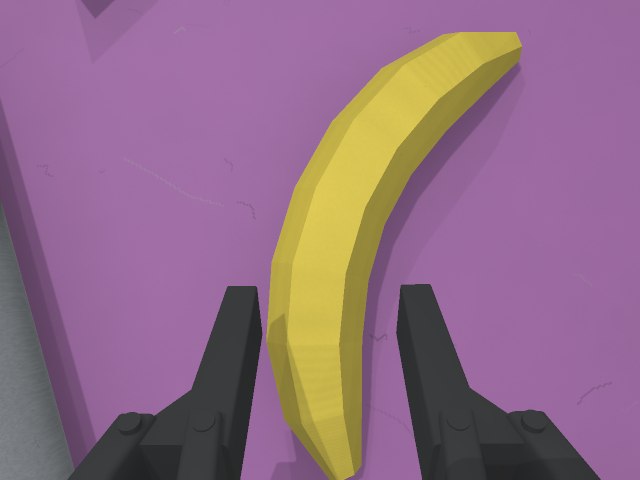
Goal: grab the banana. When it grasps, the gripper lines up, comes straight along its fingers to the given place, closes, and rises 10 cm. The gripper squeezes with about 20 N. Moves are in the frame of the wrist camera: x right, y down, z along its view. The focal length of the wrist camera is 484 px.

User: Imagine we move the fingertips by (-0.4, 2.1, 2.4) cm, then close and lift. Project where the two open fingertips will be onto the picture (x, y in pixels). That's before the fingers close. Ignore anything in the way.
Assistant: (255, 361) and (374, 360)

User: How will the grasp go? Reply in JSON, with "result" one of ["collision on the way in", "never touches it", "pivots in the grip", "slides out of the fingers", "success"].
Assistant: {"result": "success"}
